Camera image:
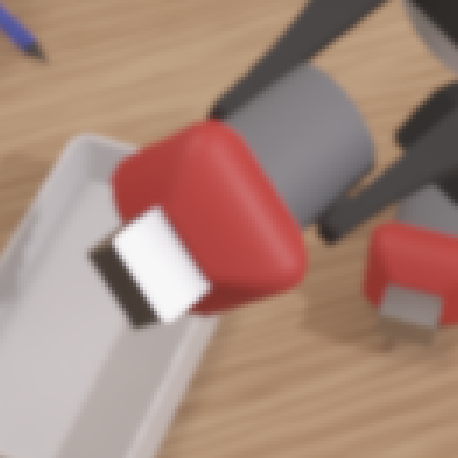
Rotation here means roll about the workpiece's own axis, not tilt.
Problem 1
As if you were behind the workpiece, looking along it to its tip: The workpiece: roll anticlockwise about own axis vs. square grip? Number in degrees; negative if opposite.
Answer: 19

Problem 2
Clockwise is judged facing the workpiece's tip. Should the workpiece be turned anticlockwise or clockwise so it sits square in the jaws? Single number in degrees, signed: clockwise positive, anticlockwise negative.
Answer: -19
